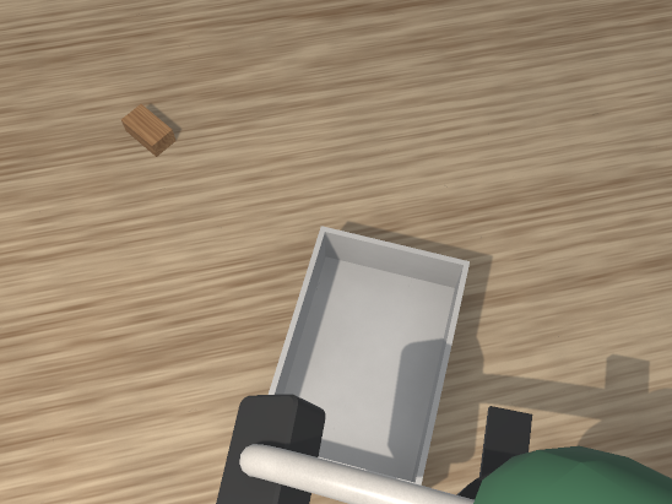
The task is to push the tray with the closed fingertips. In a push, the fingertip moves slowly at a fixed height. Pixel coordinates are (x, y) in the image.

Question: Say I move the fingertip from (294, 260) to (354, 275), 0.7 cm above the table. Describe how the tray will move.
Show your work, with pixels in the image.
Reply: In the image, it goes mostly right.
The center of mass is at (365, 361).
The push's line passes above the center of mass.
Pushing right, above the center of mass, turns it clockwise.
Answer: It slides, and turns clockwise by about 15° (seen from above).
